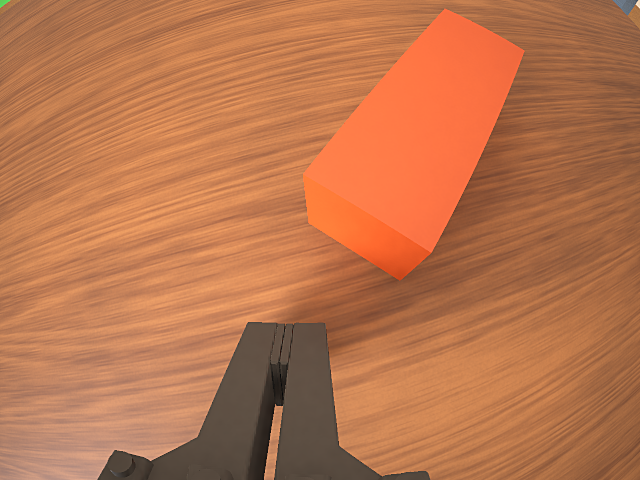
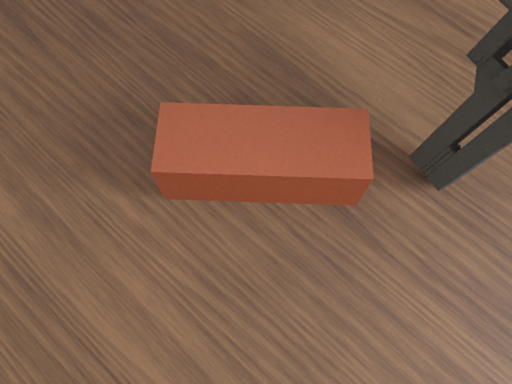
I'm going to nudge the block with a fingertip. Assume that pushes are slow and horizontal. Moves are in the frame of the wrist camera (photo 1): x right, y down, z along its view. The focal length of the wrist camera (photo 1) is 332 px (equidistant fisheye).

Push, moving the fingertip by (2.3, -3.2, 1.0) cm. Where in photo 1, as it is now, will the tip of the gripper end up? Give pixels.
(366, 231)

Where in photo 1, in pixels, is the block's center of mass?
(431, 123)

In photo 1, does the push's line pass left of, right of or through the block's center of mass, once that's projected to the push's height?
Through it

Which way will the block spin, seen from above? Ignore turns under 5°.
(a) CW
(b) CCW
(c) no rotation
c
